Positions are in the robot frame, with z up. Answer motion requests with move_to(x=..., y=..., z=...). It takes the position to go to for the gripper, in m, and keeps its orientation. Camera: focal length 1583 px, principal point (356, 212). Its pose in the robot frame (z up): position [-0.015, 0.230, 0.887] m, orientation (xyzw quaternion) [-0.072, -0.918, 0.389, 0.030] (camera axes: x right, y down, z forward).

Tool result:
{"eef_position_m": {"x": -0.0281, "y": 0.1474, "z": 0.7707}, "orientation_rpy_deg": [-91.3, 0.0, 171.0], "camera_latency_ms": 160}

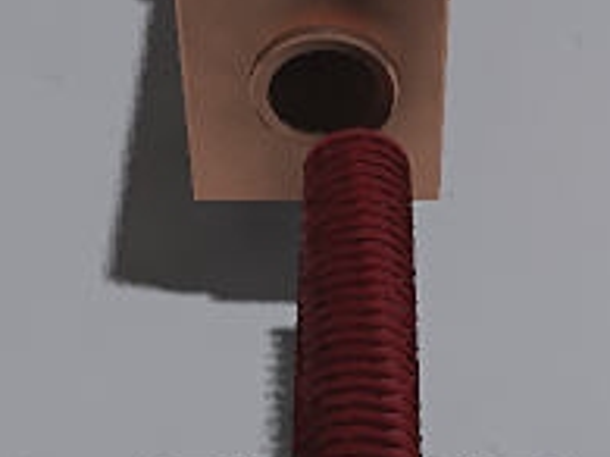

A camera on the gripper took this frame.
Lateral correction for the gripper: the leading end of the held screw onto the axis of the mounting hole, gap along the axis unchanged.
move_to(x=-0.0246, y=0.1469, z=0.7775)
